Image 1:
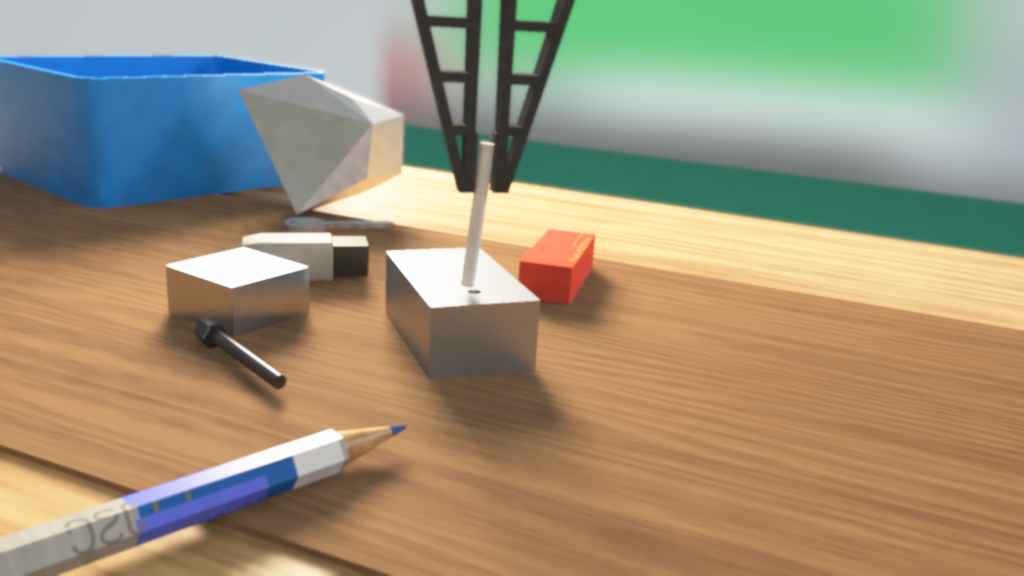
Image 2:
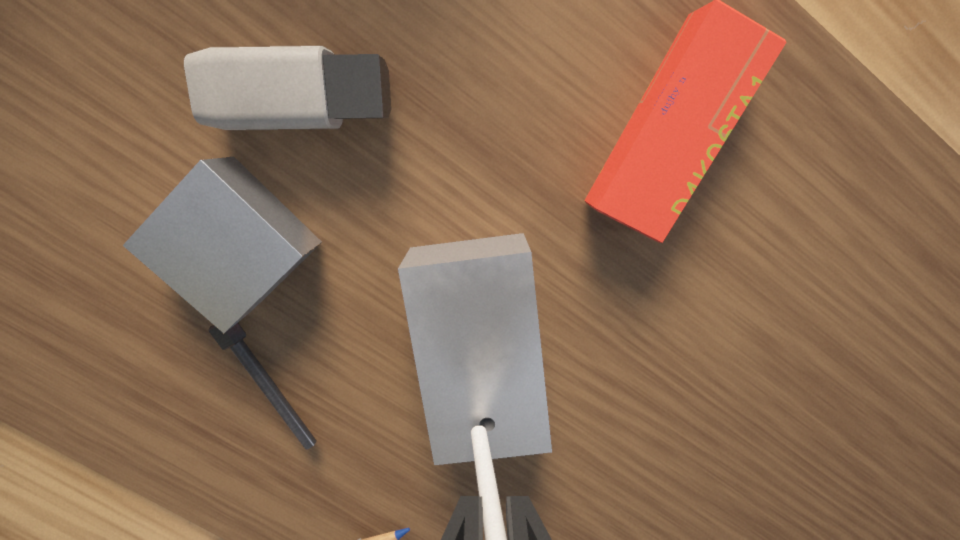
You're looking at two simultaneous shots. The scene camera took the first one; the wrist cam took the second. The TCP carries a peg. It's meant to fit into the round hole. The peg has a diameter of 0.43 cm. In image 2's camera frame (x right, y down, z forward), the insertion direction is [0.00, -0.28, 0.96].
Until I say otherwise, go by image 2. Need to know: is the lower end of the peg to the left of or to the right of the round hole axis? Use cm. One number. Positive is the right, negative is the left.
-0.24
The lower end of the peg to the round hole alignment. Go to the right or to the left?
right
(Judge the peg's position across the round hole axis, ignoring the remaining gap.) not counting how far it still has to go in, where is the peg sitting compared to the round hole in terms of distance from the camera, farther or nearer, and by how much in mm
farther, 1.0 mm
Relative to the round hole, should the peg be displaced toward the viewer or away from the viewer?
Toward the viewer
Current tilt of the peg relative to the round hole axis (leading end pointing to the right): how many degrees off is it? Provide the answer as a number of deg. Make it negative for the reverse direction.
-6
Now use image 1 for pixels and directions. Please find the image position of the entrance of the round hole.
x=474, y=291
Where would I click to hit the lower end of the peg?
x=467, y=285
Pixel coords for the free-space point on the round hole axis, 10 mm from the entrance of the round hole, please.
x=475, y=260
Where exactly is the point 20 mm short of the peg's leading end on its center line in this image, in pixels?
x=476, y=221
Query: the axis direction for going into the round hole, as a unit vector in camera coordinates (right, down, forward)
[-0.06, 0.95, 0.30]
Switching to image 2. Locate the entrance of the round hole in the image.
x=487, y=424
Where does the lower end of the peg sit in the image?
x=478, y=432
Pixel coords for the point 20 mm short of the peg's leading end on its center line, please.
x=486, y=481
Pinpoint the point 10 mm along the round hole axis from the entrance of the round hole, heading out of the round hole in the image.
x=487, y=447
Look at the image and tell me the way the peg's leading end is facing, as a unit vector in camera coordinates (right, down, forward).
[-0.10, -0.26, 0.96]
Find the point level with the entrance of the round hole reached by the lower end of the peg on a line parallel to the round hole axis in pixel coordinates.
x=478, y=427
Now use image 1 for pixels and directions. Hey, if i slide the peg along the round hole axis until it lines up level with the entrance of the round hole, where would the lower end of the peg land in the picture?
x=467, y=292
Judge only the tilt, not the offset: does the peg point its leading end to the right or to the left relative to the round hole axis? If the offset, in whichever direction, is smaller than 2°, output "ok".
left
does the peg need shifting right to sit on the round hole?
yes
